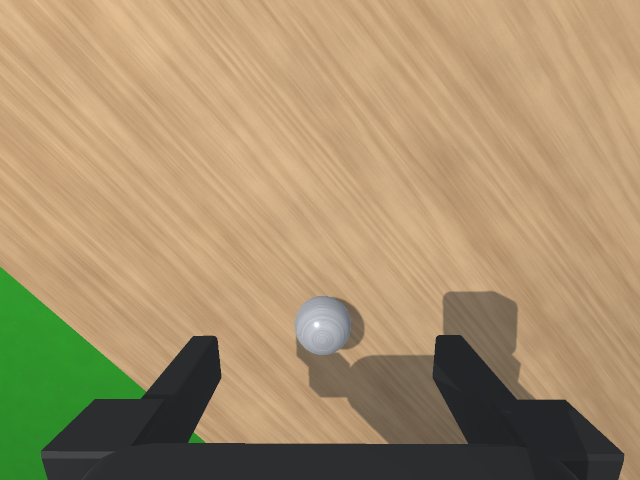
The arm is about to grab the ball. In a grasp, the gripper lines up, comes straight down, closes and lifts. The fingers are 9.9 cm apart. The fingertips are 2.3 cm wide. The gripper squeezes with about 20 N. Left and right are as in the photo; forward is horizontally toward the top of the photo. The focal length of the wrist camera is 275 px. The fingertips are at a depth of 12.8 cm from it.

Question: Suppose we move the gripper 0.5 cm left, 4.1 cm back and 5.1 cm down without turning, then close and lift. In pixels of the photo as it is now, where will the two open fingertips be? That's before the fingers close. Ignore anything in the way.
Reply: (246, 361) and (391, 360)

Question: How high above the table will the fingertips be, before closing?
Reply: 2.6 cm

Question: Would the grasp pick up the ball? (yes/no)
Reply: no
